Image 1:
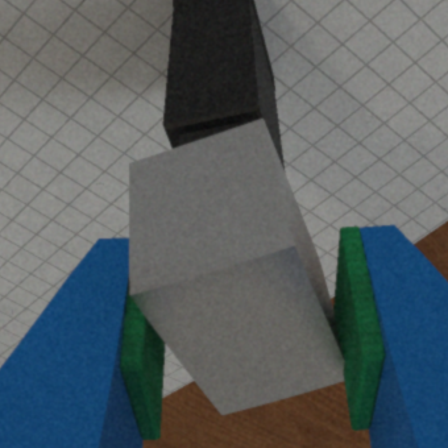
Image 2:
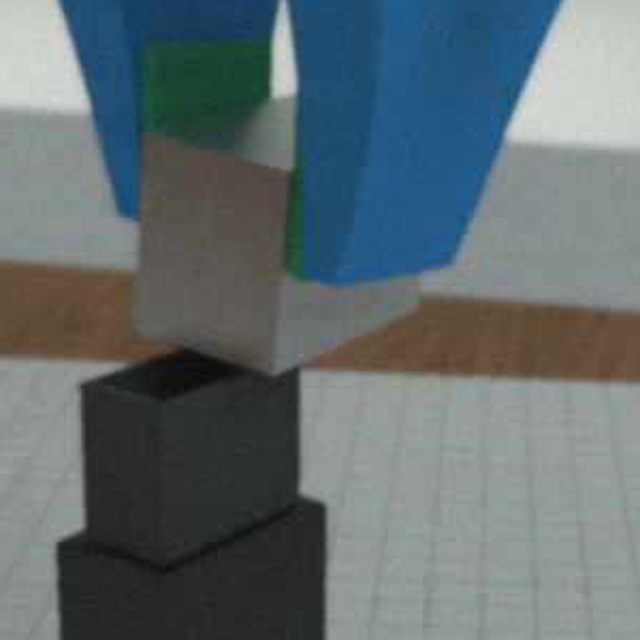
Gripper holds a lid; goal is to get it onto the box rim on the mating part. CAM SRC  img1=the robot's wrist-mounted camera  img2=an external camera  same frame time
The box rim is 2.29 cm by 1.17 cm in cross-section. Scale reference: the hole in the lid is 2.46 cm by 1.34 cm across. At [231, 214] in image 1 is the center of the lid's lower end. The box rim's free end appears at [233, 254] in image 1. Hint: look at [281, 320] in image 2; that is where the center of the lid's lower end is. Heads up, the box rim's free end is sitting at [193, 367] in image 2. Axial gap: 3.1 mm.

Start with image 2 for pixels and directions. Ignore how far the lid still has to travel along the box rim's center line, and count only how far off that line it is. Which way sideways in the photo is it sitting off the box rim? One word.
right
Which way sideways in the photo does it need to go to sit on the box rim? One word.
left
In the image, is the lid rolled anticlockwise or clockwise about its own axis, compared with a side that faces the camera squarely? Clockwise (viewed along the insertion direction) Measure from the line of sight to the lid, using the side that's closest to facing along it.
clockwise
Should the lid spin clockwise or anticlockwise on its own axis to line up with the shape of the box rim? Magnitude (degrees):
5 degrees clockwise
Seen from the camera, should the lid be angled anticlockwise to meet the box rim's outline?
No
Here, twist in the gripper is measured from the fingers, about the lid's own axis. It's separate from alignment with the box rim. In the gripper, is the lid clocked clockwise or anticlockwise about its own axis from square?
anticlockwise
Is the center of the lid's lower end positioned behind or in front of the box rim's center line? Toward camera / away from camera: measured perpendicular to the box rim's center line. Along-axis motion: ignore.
behind
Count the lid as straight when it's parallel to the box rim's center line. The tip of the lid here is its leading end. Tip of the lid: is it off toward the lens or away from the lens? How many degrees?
Away from the lens, 3°
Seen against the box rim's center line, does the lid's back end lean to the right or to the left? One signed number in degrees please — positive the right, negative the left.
+4
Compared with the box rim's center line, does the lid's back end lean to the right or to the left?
right
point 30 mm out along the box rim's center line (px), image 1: [240, 426]
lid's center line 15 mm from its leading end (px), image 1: [245, 297]
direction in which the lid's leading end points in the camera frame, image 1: [-0.12, -0.53, 0.84]
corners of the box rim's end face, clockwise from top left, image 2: [79, 382], [221, 333], [301, 354], [161, 406]
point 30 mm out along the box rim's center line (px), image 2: [189, 93]
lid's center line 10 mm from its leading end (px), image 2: [287, 236]
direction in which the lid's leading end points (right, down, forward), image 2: [-0.10, 0.91, 0.40]
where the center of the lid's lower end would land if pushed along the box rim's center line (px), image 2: [281, 347]
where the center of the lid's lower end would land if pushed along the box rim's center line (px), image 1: [231, 199]
